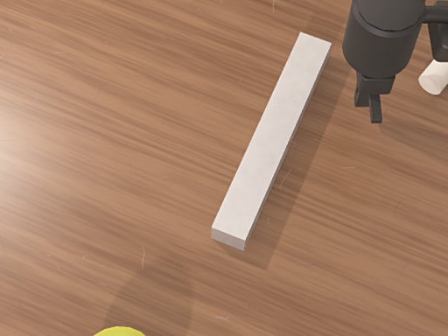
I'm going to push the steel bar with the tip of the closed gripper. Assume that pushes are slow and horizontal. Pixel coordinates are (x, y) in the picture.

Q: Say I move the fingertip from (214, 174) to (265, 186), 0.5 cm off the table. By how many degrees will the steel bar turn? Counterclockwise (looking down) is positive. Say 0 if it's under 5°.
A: 17
